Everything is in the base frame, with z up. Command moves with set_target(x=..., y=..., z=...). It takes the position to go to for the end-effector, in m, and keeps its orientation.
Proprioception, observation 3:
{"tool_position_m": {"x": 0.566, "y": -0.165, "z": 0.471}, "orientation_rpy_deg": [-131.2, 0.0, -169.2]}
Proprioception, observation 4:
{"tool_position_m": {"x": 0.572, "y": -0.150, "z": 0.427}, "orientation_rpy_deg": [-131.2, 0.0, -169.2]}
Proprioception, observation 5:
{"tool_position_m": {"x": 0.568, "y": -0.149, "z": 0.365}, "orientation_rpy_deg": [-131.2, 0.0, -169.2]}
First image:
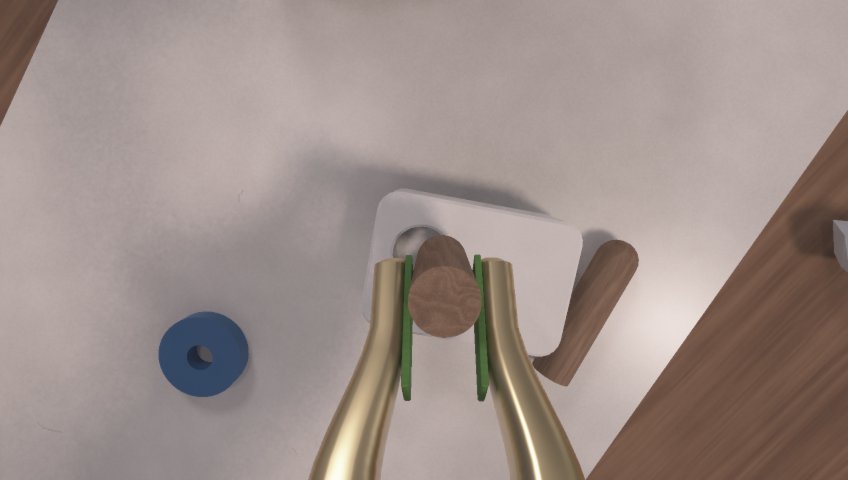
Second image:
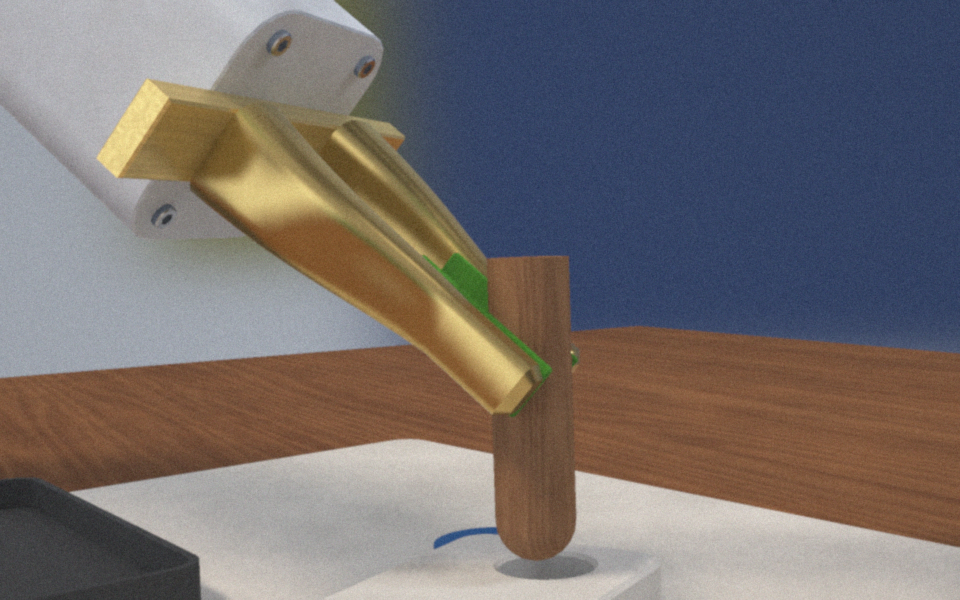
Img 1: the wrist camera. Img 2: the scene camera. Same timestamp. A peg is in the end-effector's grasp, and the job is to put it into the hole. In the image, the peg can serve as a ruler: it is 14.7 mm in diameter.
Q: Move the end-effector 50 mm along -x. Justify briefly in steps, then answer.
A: Now at {"x": 0.568, "y": -0.149, "z": 0.365}
Move by {"x": -0.050, "y": 0.000, "z": 0.000}
x: 0.568 - 0.050 = 0.518
y: -0.149 + 0.000 = -0.149
z: 0.365 + 0.000 = 0.365
Answer: set_target(x=0.518, y=-0.149, z=0.365)
